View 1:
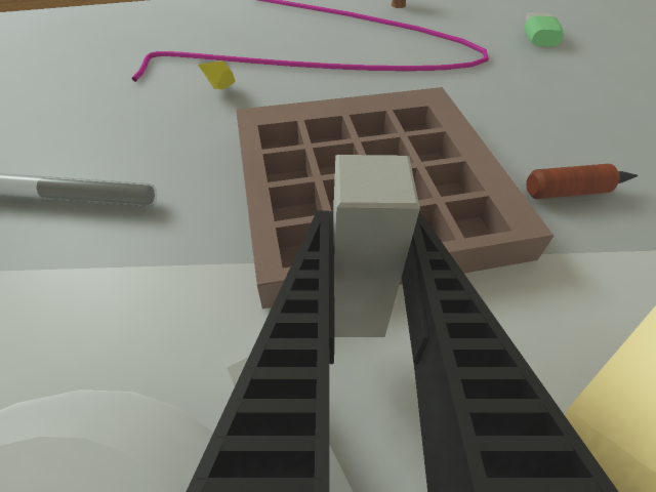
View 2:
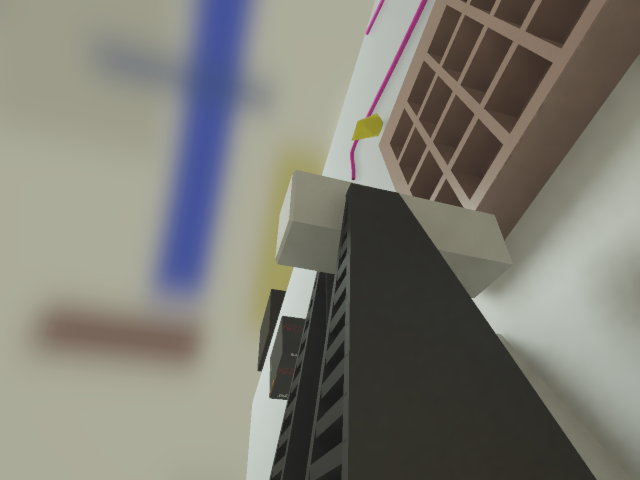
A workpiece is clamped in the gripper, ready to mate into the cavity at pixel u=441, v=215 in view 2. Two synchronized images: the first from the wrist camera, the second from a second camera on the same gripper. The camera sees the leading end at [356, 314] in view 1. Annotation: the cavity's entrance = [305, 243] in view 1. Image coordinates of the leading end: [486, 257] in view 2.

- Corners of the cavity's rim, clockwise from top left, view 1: [275, 227], [325, 220], [336, 259], [282, 268]
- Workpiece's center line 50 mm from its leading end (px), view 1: [373, 192]
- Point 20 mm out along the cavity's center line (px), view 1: [302, 202]
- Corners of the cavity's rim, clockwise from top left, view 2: [446, 178], [464, 209], [437, 253], [423, 220]
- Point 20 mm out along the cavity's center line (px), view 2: [388, 204]
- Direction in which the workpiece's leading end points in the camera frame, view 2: [0.96, 0.18, 0.21]
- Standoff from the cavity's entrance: 3.0 mm
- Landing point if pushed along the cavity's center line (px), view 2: [496, 259]
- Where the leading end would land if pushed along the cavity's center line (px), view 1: [355, 319]
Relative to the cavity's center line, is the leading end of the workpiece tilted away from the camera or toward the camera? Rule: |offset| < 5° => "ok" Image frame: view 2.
ok
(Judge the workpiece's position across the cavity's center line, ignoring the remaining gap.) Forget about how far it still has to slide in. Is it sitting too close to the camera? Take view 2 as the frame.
Yes
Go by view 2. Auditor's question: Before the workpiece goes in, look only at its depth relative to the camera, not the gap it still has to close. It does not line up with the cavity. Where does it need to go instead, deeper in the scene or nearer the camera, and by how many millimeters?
Deeper in the scene, 33.6 mm
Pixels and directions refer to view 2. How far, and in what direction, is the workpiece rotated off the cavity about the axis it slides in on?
12 degrees clockwise
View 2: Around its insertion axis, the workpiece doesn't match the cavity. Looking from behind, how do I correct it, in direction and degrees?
Counter-clockwise by 12°
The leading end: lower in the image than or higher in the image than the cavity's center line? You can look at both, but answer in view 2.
Lower
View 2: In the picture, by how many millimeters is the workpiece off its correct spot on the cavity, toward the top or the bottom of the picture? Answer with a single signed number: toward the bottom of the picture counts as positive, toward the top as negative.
+9.6 mm
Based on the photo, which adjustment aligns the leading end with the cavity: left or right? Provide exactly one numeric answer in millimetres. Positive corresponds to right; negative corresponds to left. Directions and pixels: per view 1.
-17.2
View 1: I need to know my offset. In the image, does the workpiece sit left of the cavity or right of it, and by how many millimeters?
Right of it, 17.2 mm
